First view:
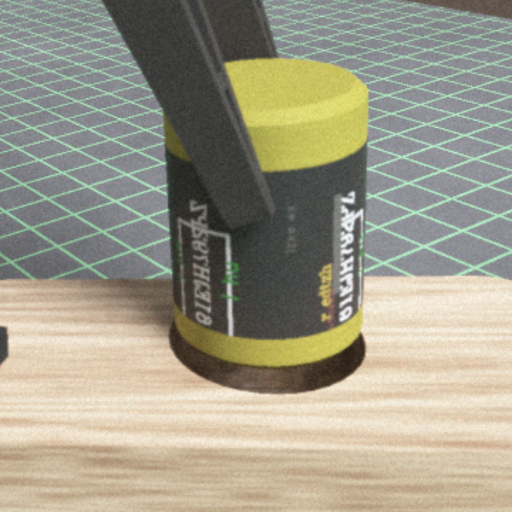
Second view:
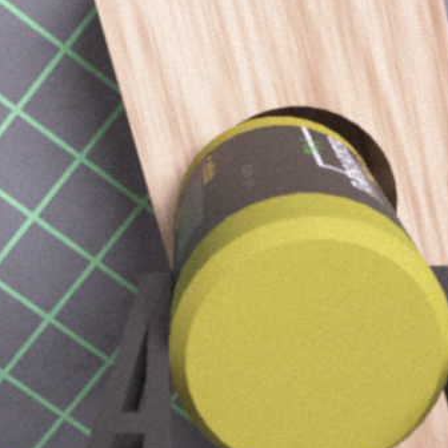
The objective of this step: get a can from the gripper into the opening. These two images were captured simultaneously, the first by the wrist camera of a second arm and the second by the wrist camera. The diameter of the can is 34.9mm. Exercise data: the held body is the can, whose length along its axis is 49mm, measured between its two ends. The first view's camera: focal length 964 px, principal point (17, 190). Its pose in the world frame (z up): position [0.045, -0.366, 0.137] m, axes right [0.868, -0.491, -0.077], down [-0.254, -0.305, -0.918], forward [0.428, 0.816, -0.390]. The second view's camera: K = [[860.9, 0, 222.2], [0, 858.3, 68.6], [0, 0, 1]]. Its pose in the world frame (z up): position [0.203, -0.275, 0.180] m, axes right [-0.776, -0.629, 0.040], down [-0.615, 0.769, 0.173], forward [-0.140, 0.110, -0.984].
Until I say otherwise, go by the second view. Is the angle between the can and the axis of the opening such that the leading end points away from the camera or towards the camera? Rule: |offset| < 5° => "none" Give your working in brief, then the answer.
If it were straight, the can would be seen about 20° from end-on
It's seen about 22° from end-on
Its rear end leans 22 - 20 = 2° away from the camera, so its leading end points towards the camera
Answer: none
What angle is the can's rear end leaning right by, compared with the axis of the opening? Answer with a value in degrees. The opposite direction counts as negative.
-1
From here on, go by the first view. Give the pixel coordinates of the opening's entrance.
(265, 338)
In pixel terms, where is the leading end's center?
(266, 325)
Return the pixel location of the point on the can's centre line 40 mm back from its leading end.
(263, 129)
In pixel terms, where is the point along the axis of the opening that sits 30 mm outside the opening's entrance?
(269, 194)
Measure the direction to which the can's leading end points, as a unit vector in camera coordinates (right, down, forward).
[0.11, 0.92, 0.37]
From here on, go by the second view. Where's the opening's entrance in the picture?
(295, 206)
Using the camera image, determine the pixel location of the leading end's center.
(275, 209)
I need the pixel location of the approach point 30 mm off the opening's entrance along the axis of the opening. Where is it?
(321, 276)
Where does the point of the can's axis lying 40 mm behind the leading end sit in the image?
(305, 323)
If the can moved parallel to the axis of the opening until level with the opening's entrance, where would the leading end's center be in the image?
(274, 208)
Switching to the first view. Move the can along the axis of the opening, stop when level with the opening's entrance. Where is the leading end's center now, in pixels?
(266, 328)
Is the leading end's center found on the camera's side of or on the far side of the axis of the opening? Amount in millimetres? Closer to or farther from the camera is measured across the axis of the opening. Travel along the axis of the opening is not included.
far side, 3.7 mm
